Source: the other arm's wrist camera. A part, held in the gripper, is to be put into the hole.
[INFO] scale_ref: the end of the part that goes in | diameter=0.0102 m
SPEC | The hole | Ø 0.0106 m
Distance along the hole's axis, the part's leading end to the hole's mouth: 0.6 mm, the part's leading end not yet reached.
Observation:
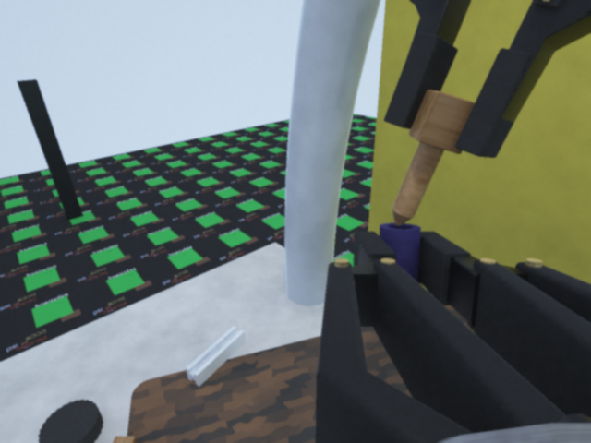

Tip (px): (397,224)
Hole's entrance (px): (399,226)
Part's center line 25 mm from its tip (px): (420,172)
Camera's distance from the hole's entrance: 16.5 cm
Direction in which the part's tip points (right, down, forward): [-0.28, 0.88, 0.39]
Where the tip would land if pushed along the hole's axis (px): (397,225)
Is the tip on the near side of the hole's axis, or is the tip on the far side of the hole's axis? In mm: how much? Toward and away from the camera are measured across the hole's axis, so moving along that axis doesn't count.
Can't tell exactly from this view: somewhere between 1 mm to the near side and 9 mm to the far side. A closer look or another angle would help.
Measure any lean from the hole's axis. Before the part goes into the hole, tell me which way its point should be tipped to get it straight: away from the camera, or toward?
Toward
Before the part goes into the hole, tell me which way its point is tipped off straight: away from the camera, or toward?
Away
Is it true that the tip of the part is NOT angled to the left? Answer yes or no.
no
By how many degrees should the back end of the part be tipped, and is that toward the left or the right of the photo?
19°, toward the left.
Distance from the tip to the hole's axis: 2 mm
